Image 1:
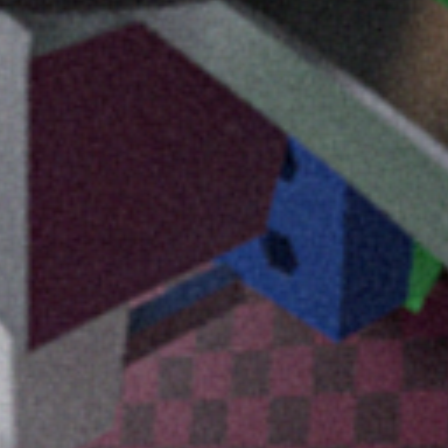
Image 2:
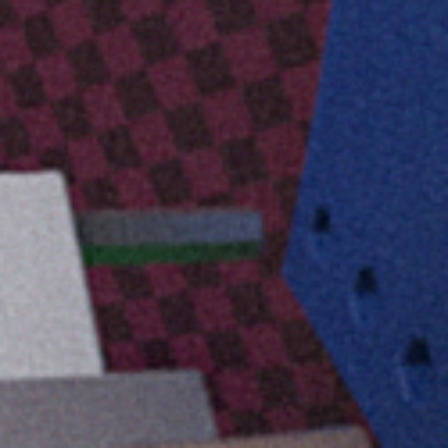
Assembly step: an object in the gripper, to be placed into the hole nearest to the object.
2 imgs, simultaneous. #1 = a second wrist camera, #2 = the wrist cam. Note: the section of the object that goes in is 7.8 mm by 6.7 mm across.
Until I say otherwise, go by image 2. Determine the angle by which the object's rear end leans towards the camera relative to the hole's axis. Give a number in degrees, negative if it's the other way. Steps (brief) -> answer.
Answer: If it were straight, the object would be seen about 69° from end-on
It's seen about 69° from end-on
Its rear end leans 69 - 69 = 0°
So: 0

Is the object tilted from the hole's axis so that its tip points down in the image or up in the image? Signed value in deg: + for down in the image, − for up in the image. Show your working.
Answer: Tip at (255, 232)
20 mm back along its center line: (117, 237)
If it were straight, that would be at (117, 234)
The difference has a component of 2.4 px down in the image
At about 7.37 px/mm, that's 2.4 / 7.37 = 0.3 mm
Its rear end leans asin(0.3 / 20) = 1° that way, so its tip points up in the image
So: -1

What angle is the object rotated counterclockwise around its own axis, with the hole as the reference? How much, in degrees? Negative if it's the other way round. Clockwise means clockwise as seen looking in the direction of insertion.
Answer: -15

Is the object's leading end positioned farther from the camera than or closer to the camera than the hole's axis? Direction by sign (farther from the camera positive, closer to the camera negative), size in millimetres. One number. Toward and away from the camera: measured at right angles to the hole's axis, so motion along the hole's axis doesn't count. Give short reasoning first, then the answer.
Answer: Image 2: tip at (255, 232), hole at (320, 233)
Image 1: tip at (231, 283), hole at (278, 253)
Let g be the gap along the axis, d the offset away from image 2's camera, and s the offset downward in image 2
s ≈ -0.3 mm
In image 2 it looks 9.1 mm out along the axis: 0.91 g + 0.41 d = 9.1
In image 1 it looks 0.6 mm across the axis (down is positive): 0.97 d + 0.23 s = 0.6
Solving: g = 9.7 mm, d = 0.7 mm
So: 0.7
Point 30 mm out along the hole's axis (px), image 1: (119, 339)
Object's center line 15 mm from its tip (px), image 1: (151, 325)
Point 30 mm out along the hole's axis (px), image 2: (115, 237)
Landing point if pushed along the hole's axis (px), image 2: (318, 230)
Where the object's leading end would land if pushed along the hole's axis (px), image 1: (279, 258)
